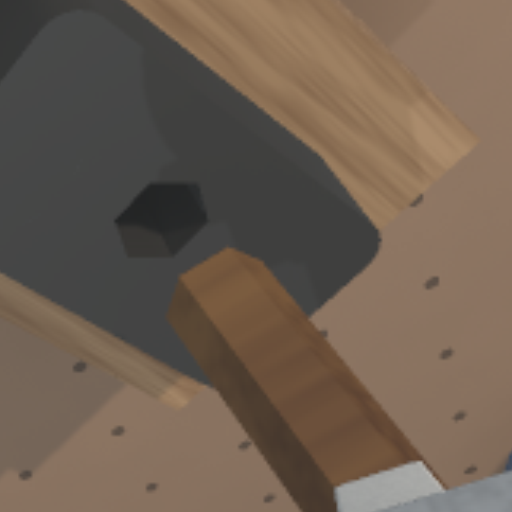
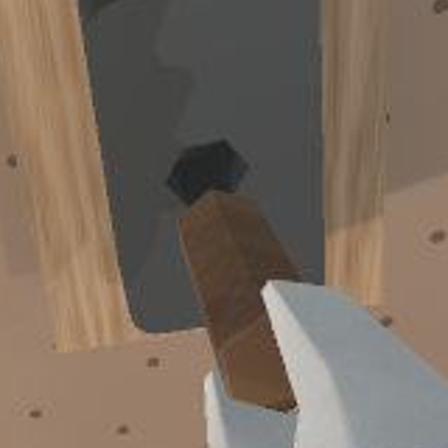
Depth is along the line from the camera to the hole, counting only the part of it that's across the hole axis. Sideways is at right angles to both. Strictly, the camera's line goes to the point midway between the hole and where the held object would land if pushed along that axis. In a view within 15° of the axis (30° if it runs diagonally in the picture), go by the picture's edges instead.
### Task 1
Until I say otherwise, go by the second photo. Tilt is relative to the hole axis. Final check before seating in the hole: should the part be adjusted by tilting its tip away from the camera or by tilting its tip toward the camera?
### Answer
It should be adjusted by tilting its tip 11° toward the camera.

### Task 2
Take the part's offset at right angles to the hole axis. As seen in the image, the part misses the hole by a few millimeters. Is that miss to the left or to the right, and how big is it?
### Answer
To the left, 2.1 mm
